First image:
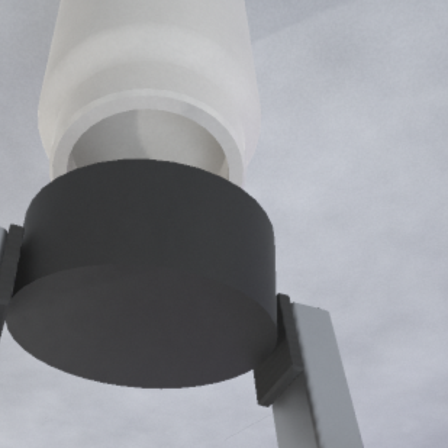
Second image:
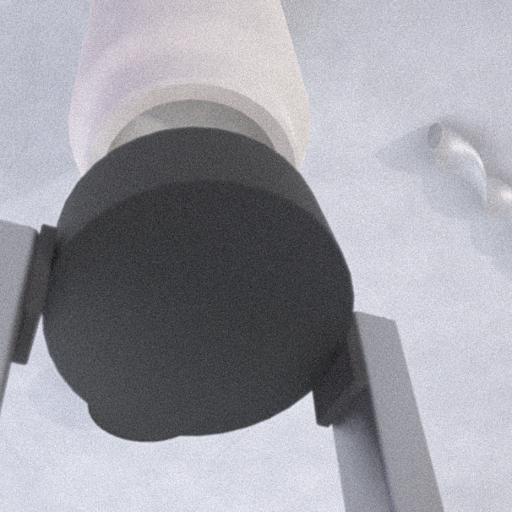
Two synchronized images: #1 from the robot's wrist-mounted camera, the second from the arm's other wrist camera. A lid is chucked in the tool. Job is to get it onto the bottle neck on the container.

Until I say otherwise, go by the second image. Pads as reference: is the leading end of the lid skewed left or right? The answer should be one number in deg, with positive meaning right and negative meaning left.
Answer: 0
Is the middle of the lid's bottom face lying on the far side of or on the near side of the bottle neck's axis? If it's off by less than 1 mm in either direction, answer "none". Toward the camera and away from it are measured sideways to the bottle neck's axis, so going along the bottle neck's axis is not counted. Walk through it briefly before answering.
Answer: The second image: leading end at (190, 258), bottle neck at (191, 182)
The first image: leading end at (148, 243), bottle neck at (147, 179)
Let g be the gap along the axis, d the offset away from the second image's camera, and s the offset to the right in the second image
s ≈ -0.6 mm
In the second image it looks 12.2 mm out along the axis: 0.55 g + 0.83 d = 12.2
In the first image it looks 11.3 mm out along the axis: 0.64 g - 0.76 d + 0.04 s = 11.3
Solving: g = 19.7 mm, d = 1.7 mm
Answer: Far side
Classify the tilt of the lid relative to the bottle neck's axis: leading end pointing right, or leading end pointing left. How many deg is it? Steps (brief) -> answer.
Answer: Leading end at (190, 258)
10 mm back along its center line: (195, 290)
If it were straight, that would be at (191, 299)
The difference has a component of 3.6 px right
At about 6.46 px/mm, that's 3.6 / 6.46 = 0.6 mm
Its tail end leans asin(0.6 / 10) = 3° that way, so its leading end points left
Answer: Left, 3 degrees
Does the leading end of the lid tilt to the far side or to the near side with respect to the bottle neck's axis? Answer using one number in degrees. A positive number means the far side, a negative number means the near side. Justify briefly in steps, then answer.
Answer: Leading end at (190, 258)
10 mm back along its center line: (195, 290)
If it were straight, that would be at (191, 299)
The difference has a component of 7.5 px to the near side
At about 4.75 px/mm, that's 7.5 / 4.75 = 1.6 mm
Its tail end leans asin(1.6 / 10) = 9° that way, so its leading end points to the far side
Answer: 9
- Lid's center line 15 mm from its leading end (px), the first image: (142, 316)
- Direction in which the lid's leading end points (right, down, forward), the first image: [0.07, -0.88, 0.47]
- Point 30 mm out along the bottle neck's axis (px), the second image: (195, 293)
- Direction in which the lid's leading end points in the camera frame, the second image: [-0.07, -0.59, 0.80]
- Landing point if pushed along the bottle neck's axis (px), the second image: (188, 190)
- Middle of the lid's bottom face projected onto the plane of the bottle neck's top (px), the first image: (150, 173)
